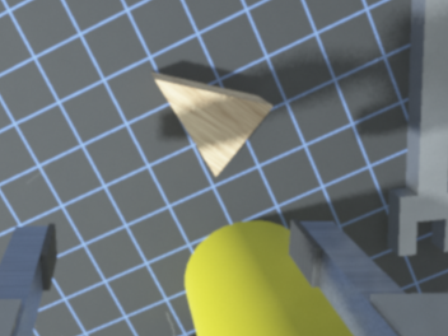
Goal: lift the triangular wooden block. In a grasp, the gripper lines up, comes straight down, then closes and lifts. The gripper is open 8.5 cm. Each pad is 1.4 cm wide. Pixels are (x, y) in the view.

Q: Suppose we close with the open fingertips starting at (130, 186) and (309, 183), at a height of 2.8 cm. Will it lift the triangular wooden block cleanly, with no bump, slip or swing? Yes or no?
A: No
